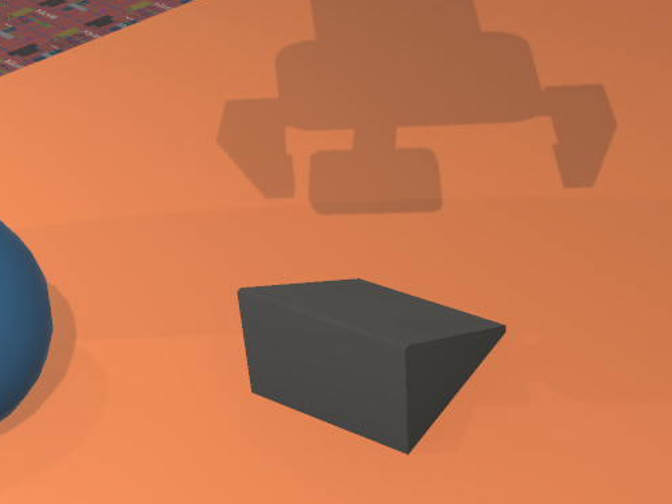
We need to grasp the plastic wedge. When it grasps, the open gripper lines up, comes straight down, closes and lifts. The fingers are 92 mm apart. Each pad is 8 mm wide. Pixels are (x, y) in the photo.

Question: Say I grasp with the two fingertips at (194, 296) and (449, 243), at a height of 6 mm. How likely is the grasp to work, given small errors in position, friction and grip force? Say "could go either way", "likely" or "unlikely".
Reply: unlikely
